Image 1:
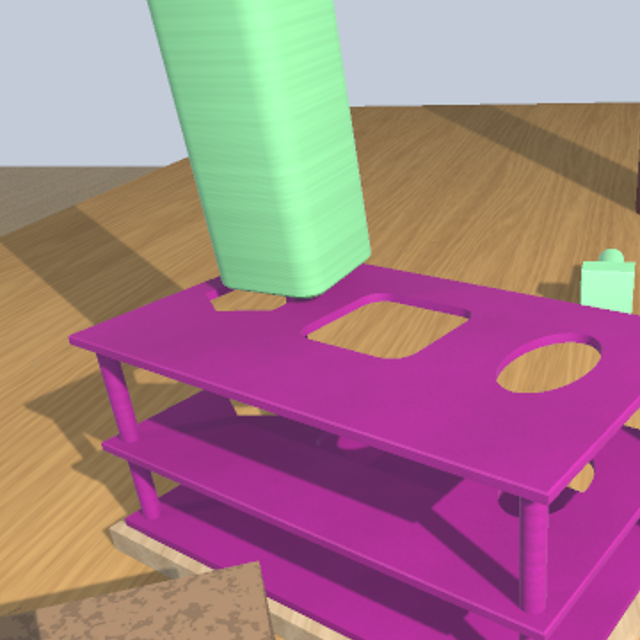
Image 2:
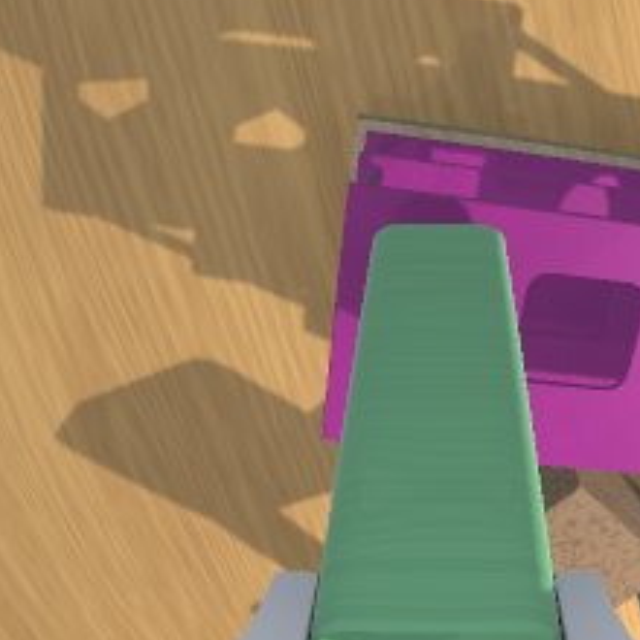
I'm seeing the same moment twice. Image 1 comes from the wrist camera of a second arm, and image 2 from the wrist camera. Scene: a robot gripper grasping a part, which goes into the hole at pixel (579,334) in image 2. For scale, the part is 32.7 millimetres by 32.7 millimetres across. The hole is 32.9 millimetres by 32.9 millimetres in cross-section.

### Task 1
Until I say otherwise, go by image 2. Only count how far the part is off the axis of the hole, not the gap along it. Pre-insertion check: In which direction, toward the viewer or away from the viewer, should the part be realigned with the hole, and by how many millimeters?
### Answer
Away from the viewer, 24.1 mm
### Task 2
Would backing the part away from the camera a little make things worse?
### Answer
No
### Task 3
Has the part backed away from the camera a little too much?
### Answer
No
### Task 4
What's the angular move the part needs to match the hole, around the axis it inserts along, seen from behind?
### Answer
8 degrees clockwise
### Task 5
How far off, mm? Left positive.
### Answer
33.2 mm
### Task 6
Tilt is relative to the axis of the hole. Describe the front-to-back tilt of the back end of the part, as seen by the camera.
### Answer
Leaning away from the camera
